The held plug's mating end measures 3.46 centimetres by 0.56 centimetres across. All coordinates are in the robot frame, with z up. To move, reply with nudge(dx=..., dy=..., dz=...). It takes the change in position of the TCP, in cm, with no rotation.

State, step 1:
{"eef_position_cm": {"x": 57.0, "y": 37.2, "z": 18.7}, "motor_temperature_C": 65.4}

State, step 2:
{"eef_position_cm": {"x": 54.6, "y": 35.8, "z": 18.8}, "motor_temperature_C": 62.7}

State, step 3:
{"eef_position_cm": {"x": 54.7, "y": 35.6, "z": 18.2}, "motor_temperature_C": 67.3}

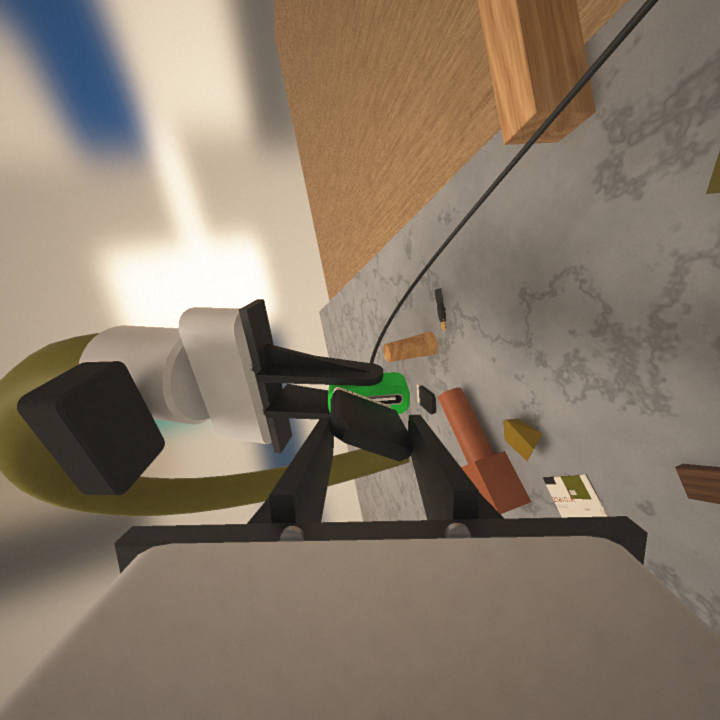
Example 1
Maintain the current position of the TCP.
nudge(dx=0.0, dy=0.0, dz=0.0)
